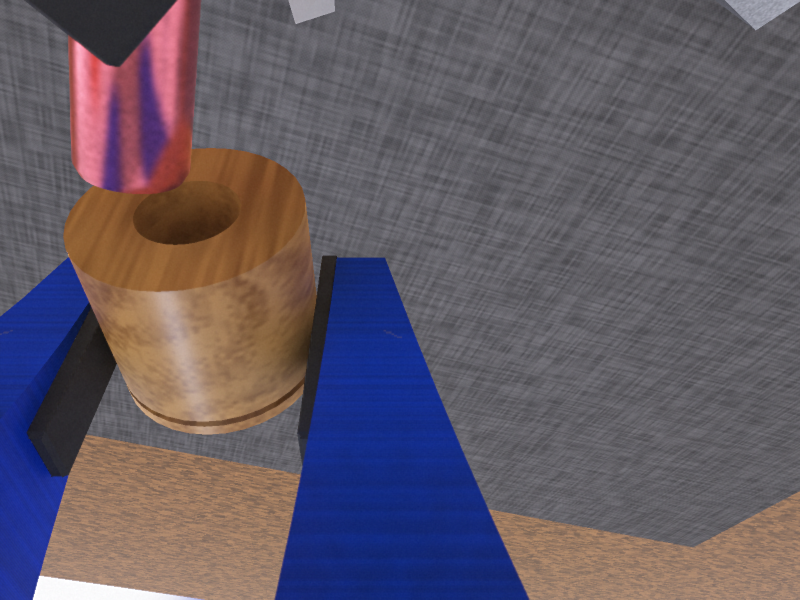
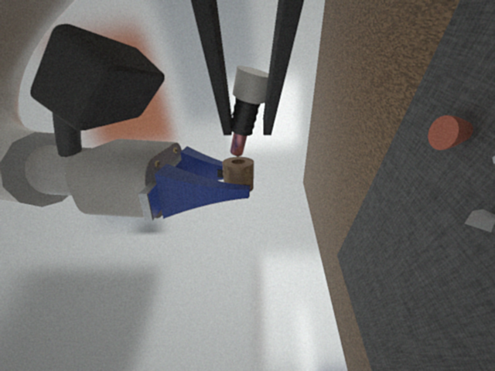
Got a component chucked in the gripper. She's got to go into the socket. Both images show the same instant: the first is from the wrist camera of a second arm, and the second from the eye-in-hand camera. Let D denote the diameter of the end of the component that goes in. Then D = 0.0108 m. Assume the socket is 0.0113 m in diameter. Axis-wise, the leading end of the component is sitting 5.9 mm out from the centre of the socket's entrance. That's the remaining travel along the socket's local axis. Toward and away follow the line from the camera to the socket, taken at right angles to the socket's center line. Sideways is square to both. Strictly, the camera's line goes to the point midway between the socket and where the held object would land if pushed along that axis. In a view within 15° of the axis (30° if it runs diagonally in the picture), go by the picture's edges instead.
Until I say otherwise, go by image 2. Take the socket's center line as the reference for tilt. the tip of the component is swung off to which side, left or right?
left
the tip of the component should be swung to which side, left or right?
right
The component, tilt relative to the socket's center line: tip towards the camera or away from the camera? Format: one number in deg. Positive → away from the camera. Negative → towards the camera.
13.8
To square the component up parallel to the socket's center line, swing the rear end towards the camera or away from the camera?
Away
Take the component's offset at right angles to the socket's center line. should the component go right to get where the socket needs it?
yes
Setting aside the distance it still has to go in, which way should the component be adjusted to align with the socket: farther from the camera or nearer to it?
Nearer
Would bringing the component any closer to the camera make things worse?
No
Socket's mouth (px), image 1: (187, 211)
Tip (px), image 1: (132, 173)
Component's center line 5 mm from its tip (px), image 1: (133, 124)
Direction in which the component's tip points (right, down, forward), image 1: [-0.21, 0.84, 0.49]
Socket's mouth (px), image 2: (238, 161)
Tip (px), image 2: (236, 152)
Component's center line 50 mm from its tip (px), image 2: (251, 85)
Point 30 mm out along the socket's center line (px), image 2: (237, 122)
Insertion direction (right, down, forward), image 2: [0.00, 0.89, 0.46]
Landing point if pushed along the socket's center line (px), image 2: (236, 159)
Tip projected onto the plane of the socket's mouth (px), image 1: (147, 220)
